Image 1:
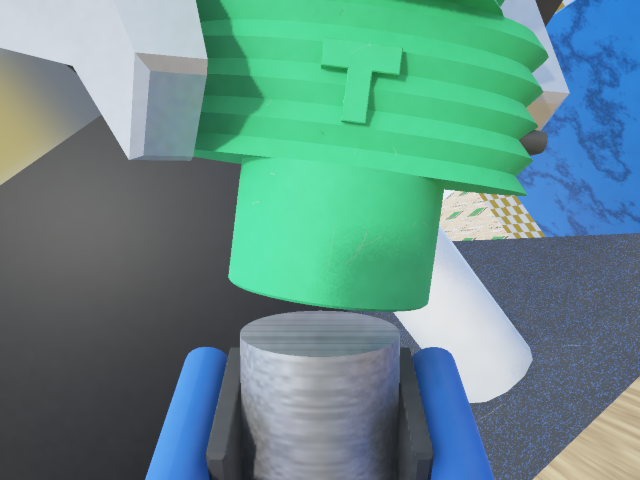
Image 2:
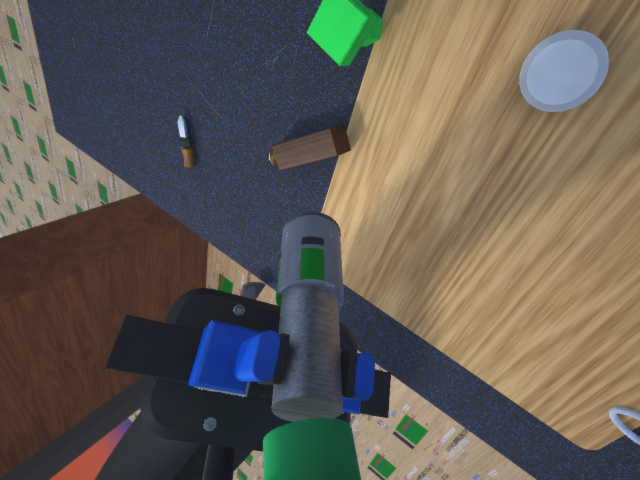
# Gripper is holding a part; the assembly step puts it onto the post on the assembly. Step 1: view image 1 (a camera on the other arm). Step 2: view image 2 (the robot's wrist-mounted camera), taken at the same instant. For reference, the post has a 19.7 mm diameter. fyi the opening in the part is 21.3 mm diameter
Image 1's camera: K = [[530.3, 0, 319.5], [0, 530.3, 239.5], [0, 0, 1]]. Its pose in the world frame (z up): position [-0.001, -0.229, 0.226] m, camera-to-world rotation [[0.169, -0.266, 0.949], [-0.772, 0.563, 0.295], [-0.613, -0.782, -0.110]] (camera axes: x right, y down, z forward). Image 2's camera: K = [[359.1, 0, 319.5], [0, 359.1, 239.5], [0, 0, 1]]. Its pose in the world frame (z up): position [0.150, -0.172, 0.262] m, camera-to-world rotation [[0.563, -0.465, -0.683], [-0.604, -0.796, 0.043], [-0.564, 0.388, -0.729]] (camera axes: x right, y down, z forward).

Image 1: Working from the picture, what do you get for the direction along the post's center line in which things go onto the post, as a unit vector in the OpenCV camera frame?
[0.00, 0.99, 0.12]
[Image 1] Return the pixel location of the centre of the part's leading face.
[328, 289]
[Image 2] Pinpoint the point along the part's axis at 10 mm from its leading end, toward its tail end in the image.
[312, 477]
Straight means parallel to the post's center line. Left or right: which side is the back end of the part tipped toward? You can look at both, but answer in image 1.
Right
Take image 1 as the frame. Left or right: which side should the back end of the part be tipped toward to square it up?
Left
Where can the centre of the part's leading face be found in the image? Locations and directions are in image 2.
[307, 434]
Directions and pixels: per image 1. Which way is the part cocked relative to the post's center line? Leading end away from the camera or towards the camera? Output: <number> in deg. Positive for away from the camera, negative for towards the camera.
-3
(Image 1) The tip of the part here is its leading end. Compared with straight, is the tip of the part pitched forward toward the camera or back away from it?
The tip is pitched forward toward the camera.
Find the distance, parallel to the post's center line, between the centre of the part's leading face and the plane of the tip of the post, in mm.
5.5 mm
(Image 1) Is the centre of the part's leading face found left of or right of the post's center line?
Right
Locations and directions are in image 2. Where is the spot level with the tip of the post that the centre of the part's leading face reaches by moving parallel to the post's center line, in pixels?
[308, 412]
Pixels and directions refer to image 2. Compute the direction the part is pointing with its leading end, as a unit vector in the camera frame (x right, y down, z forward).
[-0.14, -0.70, 0.70]
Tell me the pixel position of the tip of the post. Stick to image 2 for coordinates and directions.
[307, 410]
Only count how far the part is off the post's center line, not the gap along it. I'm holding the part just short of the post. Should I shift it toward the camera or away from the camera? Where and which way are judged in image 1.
I should shift it away from the camera.
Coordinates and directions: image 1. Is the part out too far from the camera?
No
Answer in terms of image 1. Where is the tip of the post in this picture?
[319, 330]
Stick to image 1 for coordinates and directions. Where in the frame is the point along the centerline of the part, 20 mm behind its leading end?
[349, 122]
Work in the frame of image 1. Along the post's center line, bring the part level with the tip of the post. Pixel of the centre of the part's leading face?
[327, 333]
